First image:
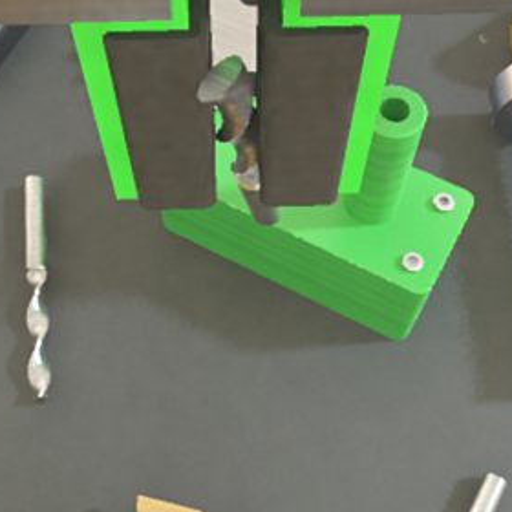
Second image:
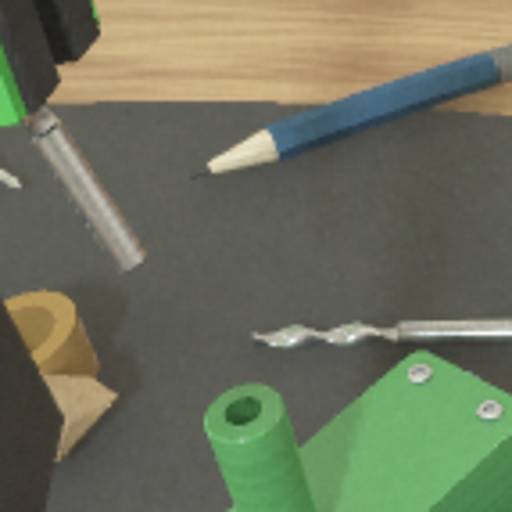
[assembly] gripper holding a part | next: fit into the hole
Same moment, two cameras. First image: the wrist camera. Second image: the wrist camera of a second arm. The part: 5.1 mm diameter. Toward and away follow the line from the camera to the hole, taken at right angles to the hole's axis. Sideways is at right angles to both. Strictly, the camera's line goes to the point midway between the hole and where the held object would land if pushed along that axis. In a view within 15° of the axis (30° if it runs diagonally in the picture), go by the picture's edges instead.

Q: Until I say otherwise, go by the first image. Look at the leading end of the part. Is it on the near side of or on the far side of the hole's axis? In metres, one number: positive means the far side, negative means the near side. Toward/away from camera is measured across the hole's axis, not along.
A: -0.0279
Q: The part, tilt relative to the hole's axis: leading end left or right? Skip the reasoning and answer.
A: Right
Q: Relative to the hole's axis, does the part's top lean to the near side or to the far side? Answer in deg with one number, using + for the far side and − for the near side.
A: -20
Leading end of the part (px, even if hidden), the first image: (267, 210)
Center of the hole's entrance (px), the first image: (394, 109)
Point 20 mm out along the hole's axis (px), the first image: (417, 24)
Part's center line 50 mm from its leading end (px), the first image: (228, 101)
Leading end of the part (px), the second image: (133, 265)
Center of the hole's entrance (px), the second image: (243, 411)
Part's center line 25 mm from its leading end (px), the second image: (44, 130)
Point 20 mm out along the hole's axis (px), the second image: (204, 297)
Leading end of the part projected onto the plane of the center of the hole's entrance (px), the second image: (146, 300)
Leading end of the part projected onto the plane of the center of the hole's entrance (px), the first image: (266, 232)
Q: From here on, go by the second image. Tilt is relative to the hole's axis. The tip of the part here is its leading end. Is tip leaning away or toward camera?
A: toward
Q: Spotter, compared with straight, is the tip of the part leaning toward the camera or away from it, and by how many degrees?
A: Toward the camera, 16°
